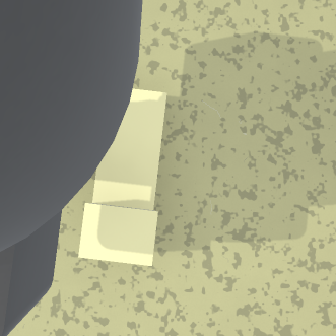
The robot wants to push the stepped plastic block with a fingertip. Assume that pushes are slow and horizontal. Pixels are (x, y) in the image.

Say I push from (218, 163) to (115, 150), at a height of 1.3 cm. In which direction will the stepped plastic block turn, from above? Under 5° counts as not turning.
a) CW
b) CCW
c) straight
b

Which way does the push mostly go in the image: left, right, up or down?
left
